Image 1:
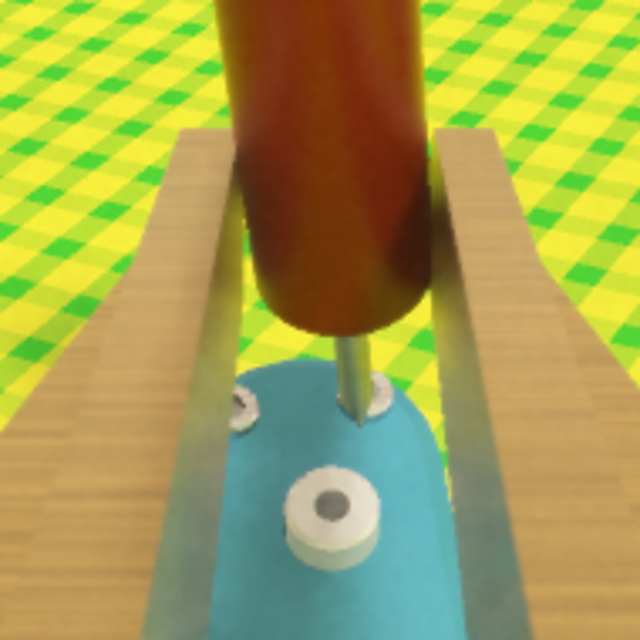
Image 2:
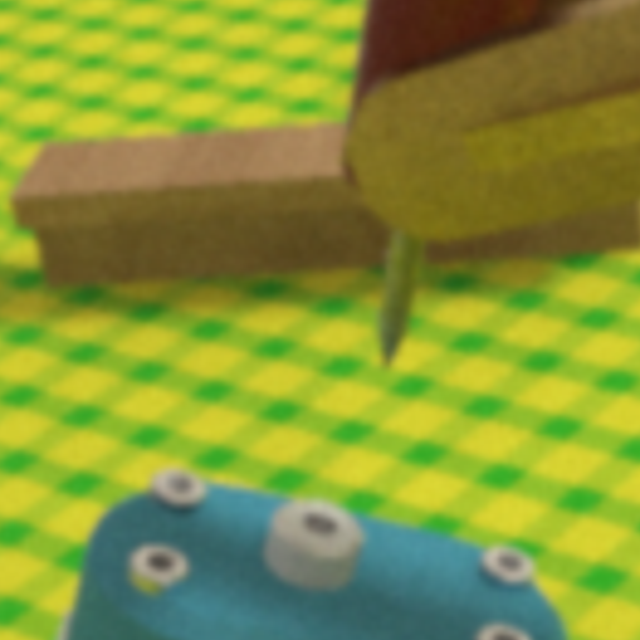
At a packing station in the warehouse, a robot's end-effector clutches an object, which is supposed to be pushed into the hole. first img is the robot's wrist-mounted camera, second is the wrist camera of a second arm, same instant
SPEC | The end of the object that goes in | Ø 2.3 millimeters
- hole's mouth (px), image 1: [332, 505]
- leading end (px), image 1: [359, 425]
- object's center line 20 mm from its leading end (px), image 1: [339, 226]
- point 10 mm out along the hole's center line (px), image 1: [331, 432]
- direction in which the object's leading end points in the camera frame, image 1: [0.07, 0.66, 0.74]
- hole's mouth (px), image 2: [319, 524]
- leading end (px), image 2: [386, 367]
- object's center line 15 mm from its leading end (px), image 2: [417, 188]
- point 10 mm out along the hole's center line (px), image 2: [350, 411]
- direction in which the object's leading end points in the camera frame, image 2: [-0.19, 0.81, 0.56]
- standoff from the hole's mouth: 13.3 mm
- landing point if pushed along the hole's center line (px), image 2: [344, 517]
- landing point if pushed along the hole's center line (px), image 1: [358, 523]
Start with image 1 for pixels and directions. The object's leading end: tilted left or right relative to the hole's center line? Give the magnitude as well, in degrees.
4° right
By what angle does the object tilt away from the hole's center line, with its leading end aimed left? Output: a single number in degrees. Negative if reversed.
-4
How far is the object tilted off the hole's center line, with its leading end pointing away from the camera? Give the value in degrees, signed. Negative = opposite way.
-5
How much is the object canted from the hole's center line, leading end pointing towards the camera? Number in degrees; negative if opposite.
+5
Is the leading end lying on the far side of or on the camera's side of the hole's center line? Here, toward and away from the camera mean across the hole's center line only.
camera's side
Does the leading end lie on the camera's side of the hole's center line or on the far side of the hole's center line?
camera's side
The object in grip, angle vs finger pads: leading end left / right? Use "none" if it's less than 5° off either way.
none
